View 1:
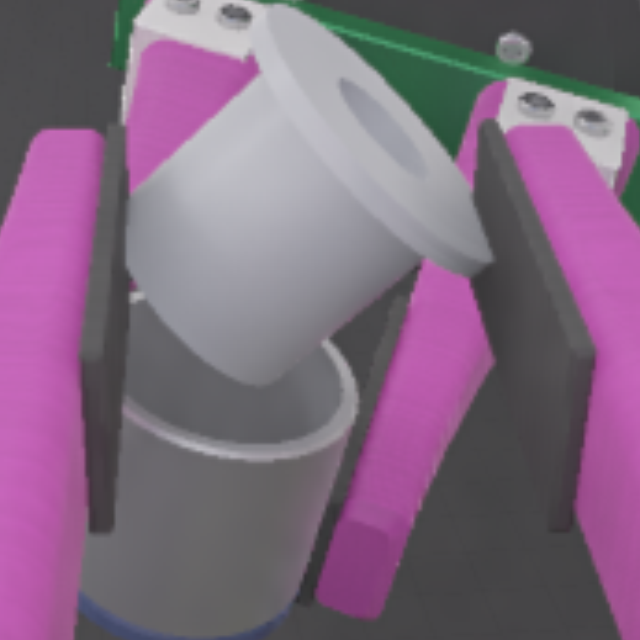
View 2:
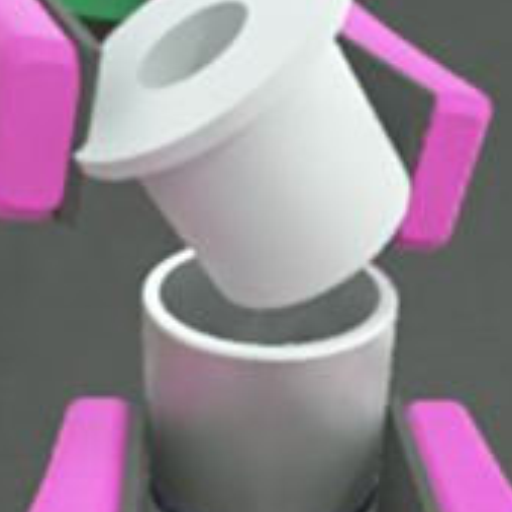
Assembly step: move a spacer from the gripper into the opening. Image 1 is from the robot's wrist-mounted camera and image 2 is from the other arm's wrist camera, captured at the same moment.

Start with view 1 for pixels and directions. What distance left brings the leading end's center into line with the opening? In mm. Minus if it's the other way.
-3.6
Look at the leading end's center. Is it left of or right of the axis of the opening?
Left
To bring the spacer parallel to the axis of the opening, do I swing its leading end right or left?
Right
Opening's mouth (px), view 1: [222, 362]
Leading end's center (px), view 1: [199, 289]
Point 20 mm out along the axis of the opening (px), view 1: [273, 172]
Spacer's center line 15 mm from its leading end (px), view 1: [322, 182]
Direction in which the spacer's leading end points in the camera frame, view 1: [-0.69, 0.64, 0.33]
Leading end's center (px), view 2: [308, 227]
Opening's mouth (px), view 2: [268, 290]
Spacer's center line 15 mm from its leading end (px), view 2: [231, 108]
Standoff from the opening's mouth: 6.7 mm
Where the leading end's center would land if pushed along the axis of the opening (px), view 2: [304, 289]
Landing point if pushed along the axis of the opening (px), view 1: [184, 349]
